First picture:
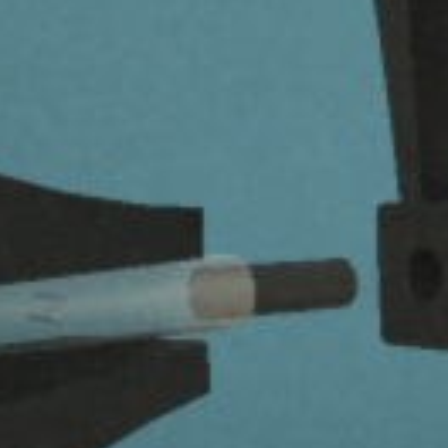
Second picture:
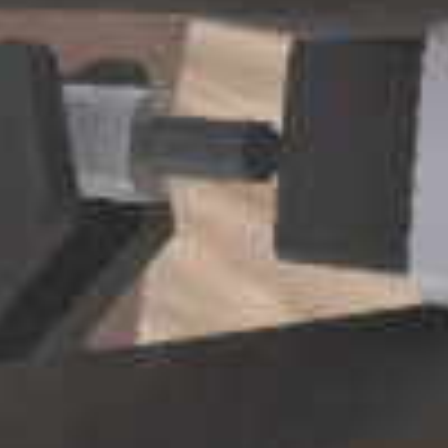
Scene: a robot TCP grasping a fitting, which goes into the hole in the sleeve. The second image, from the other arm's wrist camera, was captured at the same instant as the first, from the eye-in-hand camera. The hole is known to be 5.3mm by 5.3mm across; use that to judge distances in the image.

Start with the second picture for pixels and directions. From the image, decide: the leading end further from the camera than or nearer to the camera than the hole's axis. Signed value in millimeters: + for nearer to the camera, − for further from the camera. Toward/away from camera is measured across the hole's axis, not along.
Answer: 0.0

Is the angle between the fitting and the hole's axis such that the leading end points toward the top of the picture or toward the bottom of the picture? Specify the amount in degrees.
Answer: 0 degrees

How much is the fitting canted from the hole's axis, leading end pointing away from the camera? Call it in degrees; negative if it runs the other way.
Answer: 0
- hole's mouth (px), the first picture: (423, 275)
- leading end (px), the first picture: (343, 282)
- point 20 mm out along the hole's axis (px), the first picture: (255, 289)
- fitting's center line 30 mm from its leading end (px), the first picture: (51, 305)
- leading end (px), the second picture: (262, 152)
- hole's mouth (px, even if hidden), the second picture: (354, 157)
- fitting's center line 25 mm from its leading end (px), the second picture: (75, 140)
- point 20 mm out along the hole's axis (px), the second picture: (180, 147)
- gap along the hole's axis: 10.0 mm
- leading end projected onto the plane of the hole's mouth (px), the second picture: (354, 157)
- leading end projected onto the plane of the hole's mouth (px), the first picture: (423, 275)
